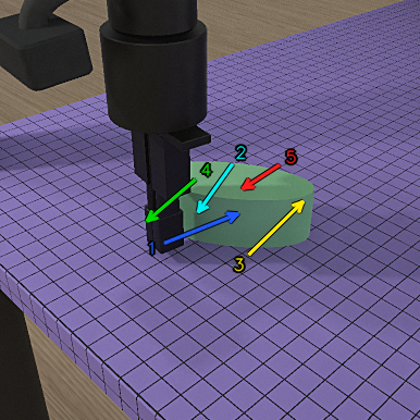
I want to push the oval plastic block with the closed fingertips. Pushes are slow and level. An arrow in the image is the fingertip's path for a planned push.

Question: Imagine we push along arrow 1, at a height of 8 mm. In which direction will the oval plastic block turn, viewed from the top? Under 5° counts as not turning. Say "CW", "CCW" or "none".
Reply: CW
